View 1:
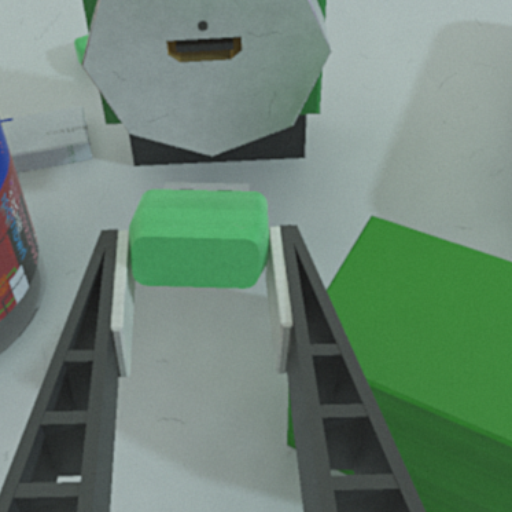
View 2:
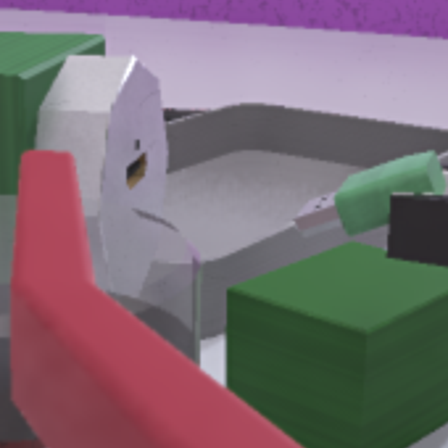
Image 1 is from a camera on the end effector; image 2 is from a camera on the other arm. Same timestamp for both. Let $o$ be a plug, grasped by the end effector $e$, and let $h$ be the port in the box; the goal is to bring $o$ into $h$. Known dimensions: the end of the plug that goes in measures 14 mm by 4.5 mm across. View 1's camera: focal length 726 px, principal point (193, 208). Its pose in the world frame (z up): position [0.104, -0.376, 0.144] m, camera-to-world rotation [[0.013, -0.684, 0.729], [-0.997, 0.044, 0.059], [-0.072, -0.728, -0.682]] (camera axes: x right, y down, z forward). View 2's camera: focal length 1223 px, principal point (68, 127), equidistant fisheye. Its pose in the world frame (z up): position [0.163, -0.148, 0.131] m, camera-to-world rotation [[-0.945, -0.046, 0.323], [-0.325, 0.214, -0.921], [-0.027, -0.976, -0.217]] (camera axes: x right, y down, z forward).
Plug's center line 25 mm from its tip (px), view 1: (196, 256)
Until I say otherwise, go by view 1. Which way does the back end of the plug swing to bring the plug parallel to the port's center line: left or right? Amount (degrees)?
Right, 3°
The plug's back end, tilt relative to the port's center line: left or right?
Left
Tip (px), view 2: (304, 220)
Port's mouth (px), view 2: (137, 171)
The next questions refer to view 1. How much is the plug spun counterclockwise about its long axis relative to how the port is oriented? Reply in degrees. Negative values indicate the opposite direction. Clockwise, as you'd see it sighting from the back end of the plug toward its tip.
-3
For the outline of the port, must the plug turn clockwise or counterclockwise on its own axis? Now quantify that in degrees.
Counterclockwise, 3°
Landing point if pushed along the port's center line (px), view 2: (137, 209)
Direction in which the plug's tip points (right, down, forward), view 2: [-0.85, 0.33, 0.42]
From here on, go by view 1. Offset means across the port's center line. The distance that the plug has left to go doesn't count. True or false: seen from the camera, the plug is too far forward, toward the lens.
False
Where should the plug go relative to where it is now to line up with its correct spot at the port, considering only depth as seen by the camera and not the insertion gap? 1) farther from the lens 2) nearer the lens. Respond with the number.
2
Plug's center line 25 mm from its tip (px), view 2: (426, 179)
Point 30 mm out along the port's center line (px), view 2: (288, 179)
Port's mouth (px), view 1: (204, 50)
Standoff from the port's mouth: 33 mm
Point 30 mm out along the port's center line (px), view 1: (204, 146)
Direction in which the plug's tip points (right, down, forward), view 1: [0.08, -0.35, 0.93]
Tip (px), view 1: (207, 195)
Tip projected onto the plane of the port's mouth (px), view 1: (207, 84)
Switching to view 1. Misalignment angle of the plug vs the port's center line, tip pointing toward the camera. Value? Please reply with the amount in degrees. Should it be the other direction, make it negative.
-23
